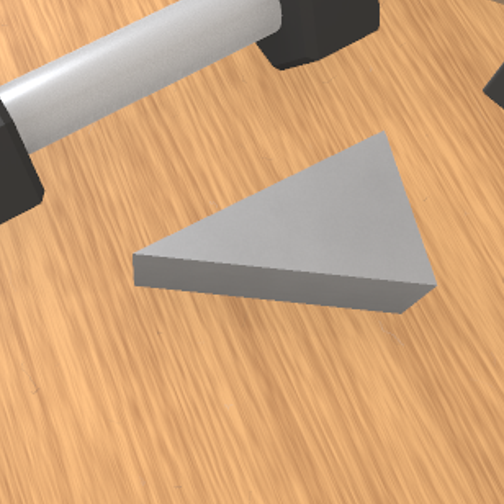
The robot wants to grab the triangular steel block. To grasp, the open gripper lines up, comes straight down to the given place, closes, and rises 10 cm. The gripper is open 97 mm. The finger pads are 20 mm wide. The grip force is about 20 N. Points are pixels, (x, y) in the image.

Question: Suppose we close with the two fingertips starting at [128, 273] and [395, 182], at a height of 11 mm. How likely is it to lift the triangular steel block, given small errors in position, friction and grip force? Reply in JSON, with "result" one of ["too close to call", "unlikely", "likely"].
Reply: {"result": "too close to call"}
